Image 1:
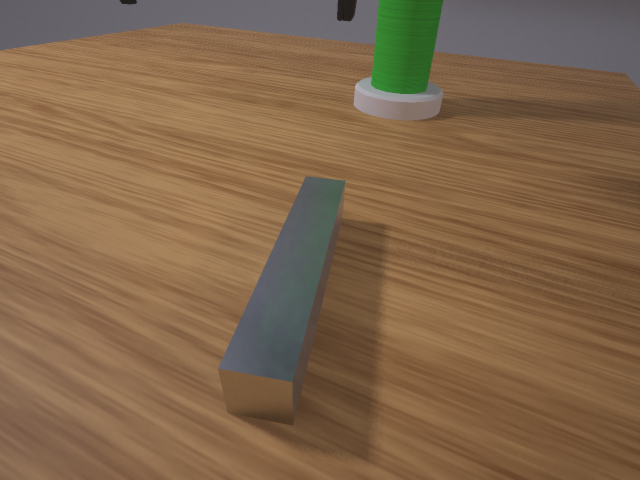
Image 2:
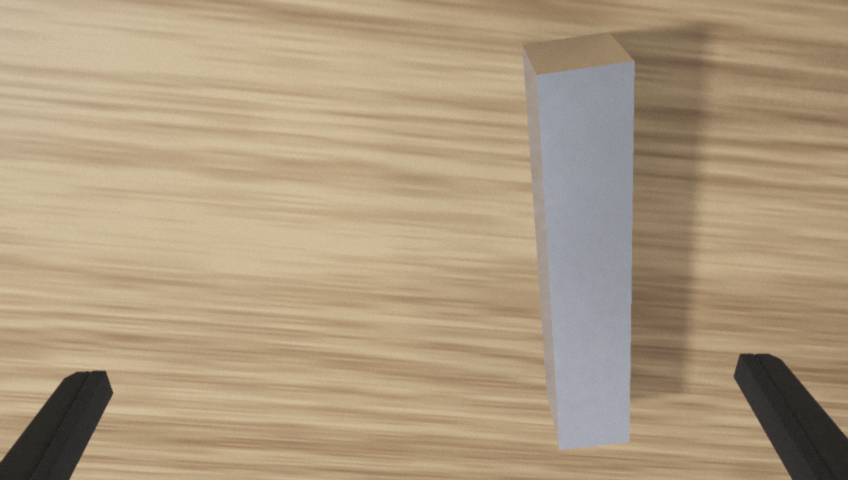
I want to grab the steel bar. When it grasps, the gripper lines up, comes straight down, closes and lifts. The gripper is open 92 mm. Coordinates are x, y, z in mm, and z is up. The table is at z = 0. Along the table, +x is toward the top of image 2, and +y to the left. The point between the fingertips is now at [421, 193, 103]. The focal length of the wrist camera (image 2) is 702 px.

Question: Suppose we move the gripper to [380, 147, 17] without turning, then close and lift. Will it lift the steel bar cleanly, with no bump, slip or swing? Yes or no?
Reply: Yes

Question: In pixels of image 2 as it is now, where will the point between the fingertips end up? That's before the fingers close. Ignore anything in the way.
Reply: [580, 272]
